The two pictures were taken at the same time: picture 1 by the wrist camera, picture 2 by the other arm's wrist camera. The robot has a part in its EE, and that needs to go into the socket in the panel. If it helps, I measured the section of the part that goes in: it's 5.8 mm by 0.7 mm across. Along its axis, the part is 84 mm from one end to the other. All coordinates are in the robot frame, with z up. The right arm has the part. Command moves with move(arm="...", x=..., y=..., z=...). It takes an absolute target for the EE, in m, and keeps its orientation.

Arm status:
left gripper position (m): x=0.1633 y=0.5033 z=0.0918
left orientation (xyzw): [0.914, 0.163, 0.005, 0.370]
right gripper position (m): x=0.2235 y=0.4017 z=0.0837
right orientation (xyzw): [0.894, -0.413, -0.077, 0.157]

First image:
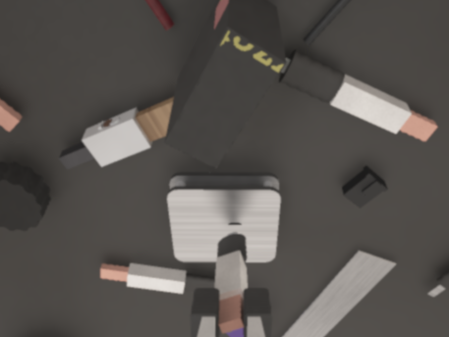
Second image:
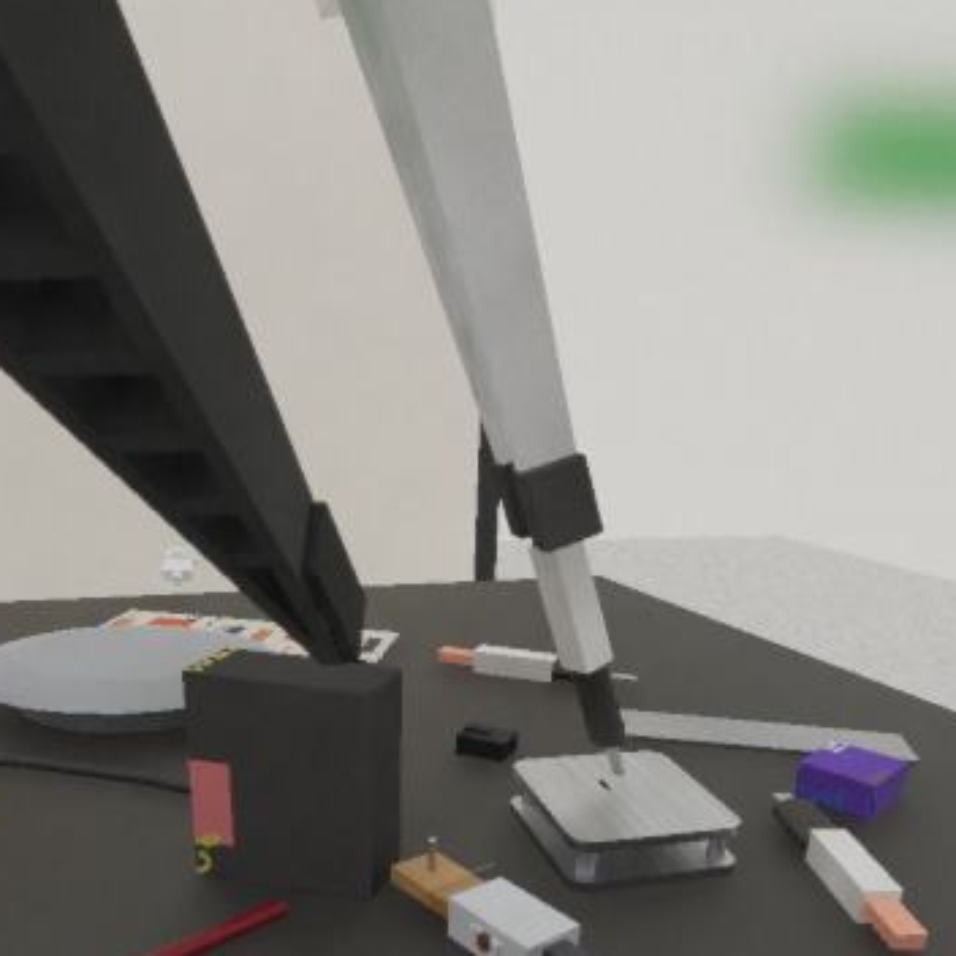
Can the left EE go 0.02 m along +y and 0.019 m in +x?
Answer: move(arm="left", x=0.1823, y=0.5233, z=0.0918)
